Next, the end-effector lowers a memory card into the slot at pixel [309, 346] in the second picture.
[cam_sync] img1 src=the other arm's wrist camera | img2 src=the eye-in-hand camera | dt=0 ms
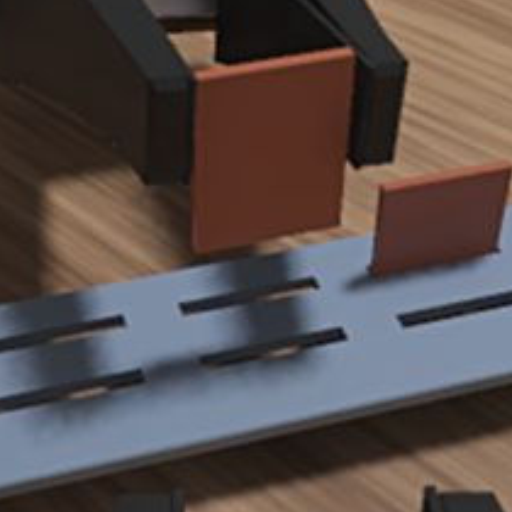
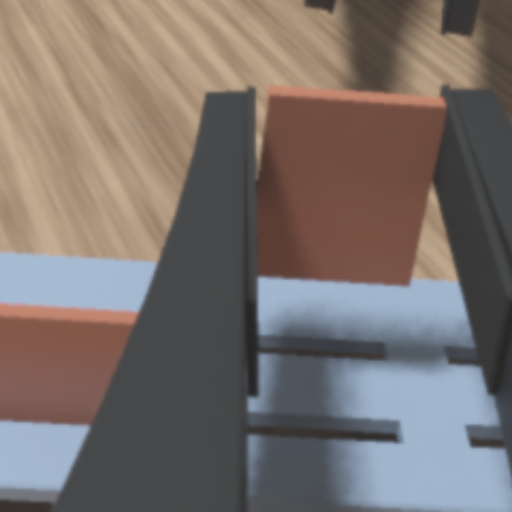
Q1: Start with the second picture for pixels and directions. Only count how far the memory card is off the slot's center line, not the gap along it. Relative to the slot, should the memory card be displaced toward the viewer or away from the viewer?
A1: Away from the viewer
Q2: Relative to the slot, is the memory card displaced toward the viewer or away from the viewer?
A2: Toward the viewer
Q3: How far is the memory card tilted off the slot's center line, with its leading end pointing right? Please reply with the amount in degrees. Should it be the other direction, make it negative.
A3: 0
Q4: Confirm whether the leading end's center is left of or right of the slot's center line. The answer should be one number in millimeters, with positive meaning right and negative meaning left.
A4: 1.1
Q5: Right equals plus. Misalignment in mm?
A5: 1.1 mm
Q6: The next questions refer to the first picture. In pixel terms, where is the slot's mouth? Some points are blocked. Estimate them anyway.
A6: (274, 348)
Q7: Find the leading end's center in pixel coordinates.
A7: (267, 237)
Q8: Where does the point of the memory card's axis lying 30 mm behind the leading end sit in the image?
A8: (272, 75)
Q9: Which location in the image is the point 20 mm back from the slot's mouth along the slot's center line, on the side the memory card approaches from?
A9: (278, 257)
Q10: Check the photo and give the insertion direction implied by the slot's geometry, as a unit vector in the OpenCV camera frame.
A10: [0.03, 0.79, 0.61]
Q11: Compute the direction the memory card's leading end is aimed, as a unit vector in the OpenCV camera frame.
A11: [0.03, 0.79, 0.61]
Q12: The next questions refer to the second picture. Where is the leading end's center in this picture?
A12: (328, 277)
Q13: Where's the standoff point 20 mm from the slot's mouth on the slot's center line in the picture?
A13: (324, 250)
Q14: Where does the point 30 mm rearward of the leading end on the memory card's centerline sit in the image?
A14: (355, 107)
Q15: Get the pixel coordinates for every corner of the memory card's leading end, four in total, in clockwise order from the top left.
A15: (247, 266), (406, 276), (409, 288), (247, 277)
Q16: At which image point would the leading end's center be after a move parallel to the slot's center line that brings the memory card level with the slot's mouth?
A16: (312, 376)
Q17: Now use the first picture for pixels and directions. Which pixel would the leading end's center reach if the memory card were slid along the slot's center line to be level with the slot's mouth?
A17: (264, 327)
